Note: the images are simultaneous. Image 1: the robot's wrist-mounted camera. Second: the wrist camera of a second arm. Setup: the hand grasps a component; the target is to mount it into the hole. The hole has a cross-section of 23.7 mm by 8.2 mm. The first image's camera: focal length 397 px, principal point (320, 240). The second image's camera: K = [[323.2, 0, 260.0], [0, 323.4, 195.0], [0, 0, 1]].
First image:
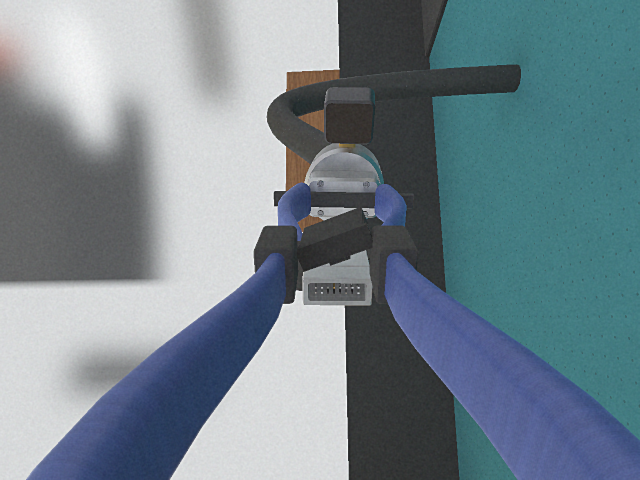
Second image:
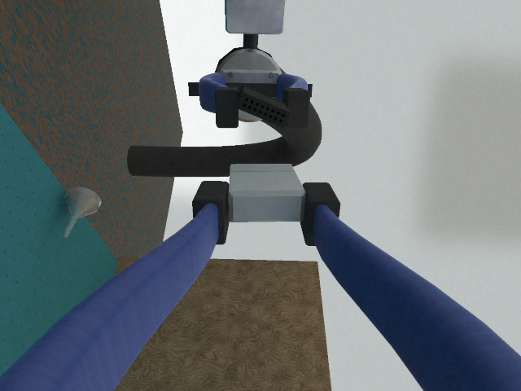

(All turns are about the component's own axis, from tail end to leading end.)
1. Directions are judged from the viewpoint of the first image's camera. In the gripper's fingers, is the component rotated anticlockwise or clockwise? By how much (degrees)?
anticlockwise, 22°
